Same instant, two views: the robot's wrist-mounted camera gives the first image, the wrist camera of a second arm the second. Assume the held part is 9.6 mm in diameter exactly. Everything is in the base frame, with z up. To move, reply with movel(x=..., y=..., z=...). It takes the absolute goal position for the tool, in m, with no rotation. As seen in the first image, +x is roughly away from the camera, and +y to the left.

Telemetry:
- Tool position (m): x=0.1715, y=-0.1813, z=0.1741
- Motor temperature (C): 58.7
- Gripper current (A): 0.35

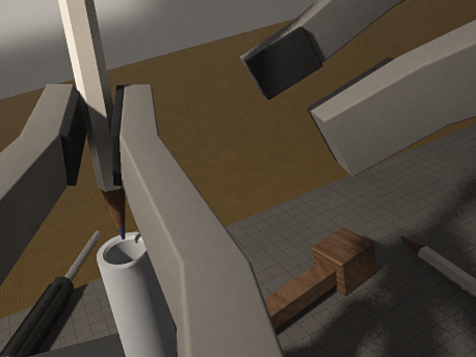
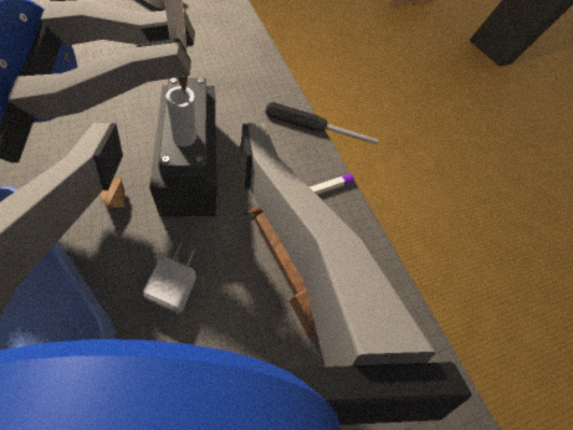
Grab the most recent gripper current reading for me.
0.35 A
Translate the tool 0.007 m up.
movel(x=0.1715, y=-0.1813, z=0.1811)
